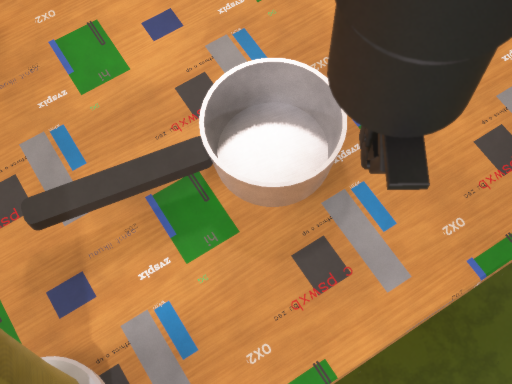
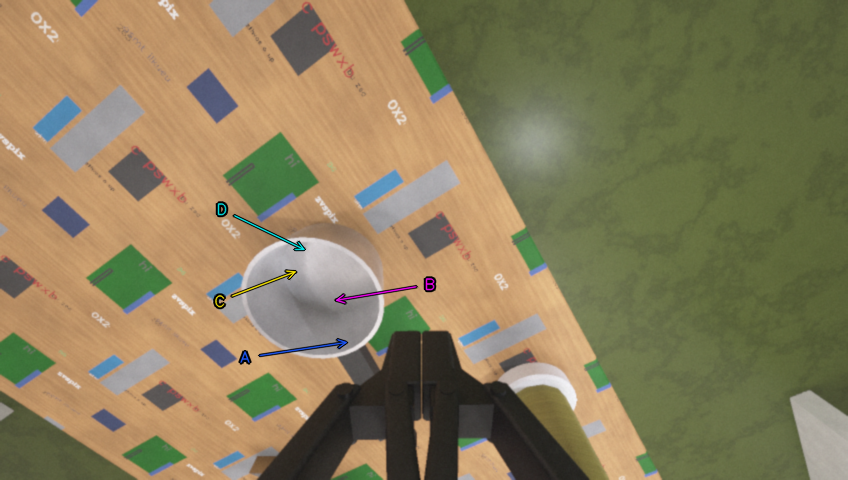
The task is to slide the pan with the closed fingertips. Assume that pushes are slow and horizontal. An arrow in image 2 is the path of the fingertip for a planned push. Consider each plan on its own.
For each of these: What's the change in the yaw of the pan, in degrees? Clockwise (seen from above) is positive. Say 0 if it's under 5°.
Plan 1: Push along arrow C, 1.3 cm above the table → 28
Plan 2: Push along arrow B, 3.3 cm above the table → 0
